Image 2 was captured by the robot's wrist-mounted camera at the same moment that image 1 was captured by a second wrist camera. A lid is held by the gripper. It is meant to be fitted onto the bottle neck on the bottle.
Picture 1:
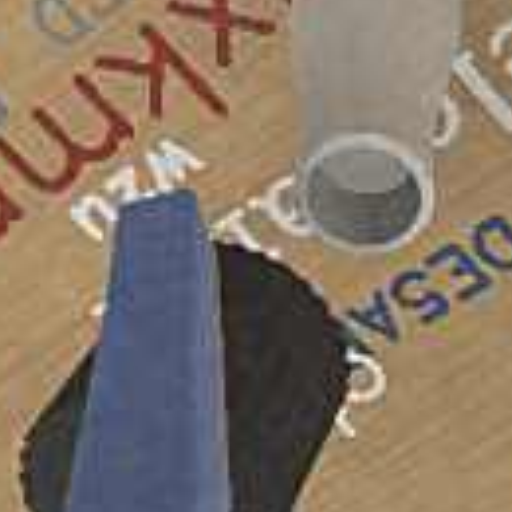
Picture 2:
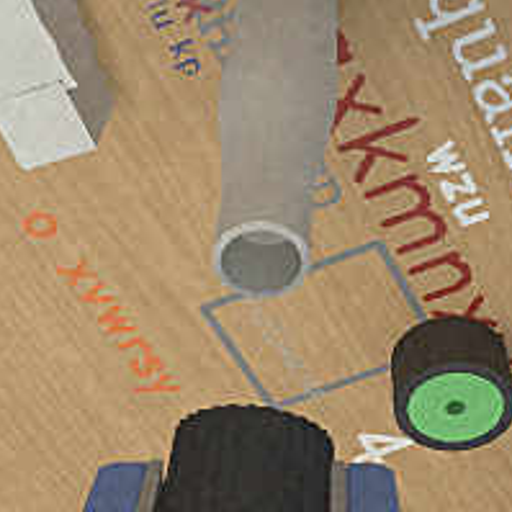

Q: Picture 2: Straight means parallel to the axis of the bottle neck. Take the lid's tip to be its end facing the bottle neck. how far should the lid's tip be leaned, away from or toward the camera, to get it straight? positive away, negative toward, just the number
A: +15.4°
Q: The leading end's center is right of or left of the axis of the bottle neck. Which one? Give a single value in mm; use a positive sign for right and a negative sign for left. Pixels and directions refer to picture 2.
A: 1.7
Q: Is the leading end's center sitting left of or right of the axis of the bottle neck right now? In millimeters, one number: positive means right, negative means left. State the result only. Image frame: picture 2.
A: 1.7
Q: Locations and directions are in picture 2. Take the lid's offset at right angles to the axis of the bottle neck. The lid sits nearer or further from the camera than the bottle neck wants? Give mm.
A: Further, 12.2 mm.
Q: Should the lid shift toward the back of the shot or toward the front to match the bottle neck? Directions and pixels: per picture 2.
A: Toward the front
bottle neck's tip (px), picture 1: (362, 196)
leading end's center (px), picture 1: (242, 341)
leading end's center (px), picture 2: (254, 441)
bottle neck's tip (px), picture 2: (261, 262)
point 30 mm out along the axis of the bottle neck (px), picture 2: (244, 427)
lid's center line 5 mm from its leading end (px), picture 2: (249, 478)
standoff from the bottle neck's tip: 22.9 mm
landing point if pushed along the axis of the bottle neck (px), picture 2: (265, 317)
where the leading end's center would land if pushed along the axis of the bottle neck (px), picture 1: (265, 216)
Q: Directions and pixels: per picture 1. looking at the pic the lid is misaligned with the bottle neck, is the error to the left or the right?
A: to the left
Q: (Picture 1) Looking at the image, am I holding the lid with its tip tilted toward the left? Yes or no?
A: No
